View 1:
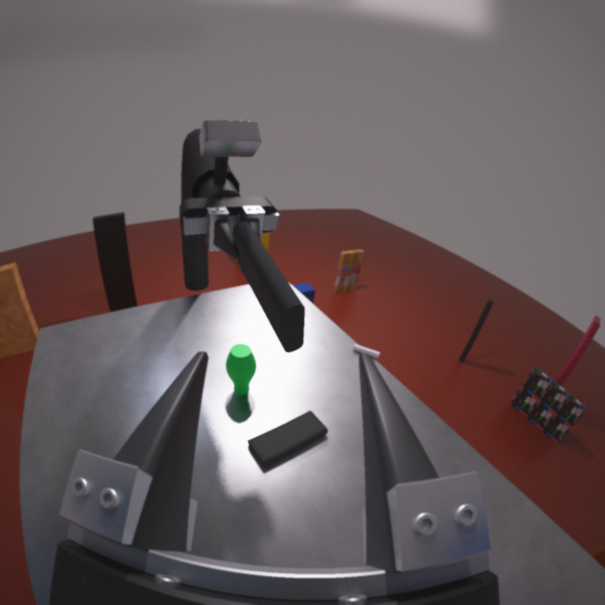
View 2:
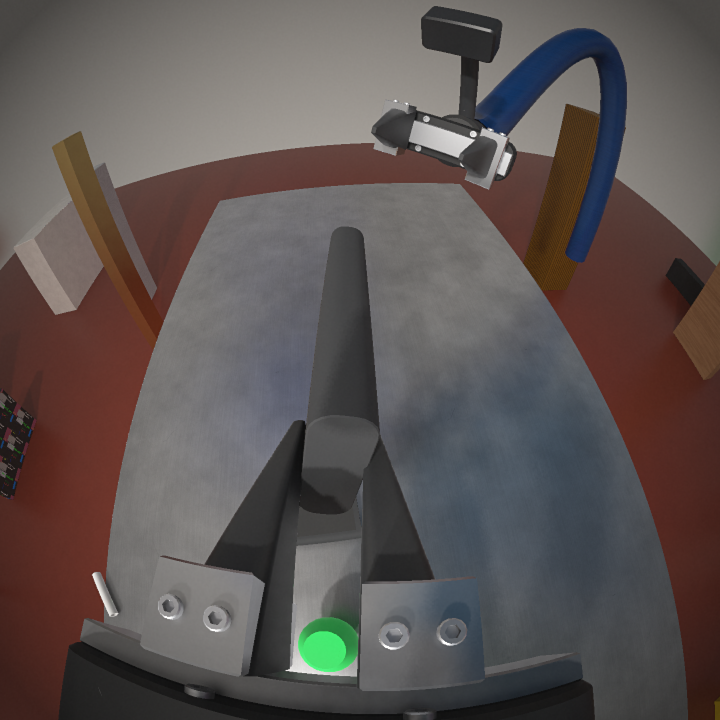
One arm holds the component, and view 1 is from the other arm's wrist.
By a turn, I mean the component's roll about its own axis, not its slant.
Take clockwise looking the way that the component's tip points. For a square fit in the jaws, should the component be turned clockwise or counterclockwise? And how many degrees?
counterclockwise, 11.8°
